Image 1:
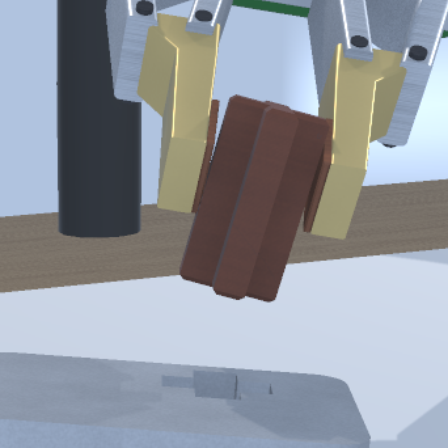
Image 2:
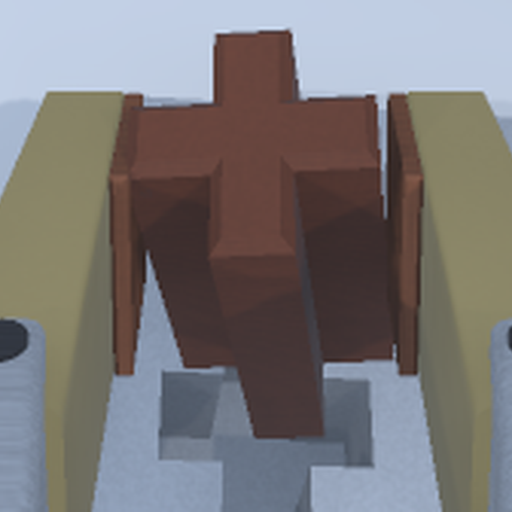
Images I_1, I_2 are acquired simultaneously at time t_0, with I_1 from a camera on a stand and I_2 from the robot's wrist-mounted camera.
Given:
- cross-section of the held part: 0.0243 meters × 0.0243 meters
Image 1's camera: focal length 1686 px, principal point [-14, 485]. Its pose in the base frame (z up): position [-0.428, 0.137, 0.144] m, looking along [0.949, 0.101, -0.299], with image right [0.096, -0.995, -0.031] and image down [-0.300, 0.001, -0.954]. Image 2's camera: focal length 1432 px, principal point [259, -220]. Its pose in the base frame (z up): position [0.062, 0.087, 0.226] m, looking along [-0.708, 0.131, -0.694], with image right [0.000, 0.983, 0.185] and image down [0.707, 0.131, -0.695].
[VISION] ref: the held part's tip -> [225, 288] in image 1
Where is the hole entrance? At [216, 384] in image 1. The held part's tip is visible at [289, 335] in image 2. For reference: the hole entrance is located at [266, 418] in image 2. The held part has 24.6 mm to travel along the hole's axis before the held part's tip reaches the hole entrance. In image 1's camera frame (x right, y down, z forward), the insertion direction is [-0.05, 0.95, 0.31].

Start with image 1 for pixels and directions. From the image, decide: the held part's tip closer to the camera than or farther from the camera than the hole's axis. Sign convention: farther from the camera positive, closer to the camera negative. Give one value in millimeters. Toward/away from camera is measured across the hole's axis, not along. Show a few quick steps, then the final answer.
Image 1: leading end at [225, 288], hole at [216, 384]
Image 2: leading end at [289, 335], hole at [266, 418]
Let g be the gap along the axis, d the offset away from image 1's camera, and s the offset to the right in image 1
s ≈ 0.0 mm
In image 1 it looks 23.8 mm out along the axis: 0.97 g + 0.24 d = 23.8
In image 2 it looks 9.3 mm out along the axis: 0.37 g - 0.91 d - 0.2 s = 9.3
Solving: g = 24.6 mm, d = -0.2 mm
Final answer: -0.2
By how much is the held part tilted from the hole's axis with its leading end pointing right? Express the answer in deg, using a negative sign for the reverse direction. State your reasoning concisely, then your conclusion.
Leading end at [225, 288]
30 mm back along its center line: [261, 170]
If it were straight, that would be at [237, 166]
The difference has a component of 24.5 px right
At about 4.16 px/mm, that's 24.5 / 4.16 = 5.9 mm
Its tail end leans asin(5.9 / 30) = 11° that way, so its leading end points left
Final answer: -11
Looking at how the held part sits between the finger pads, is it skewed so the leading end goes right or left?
Left
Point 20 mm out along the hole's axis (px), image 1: [223, 306]
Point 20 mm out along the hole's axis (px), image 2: [284, 353]
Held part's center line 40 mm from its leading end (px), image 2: [256, 160]
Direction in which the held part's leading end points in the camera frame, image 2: [0.09, 0.70, 0.70]
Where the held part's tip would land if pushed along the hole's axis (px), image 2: [266, 417]
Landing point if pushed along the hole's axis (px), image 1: [216, 384]
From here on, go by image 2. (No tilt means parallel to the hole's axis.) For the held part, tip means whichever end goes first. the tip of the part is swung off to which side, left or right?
right
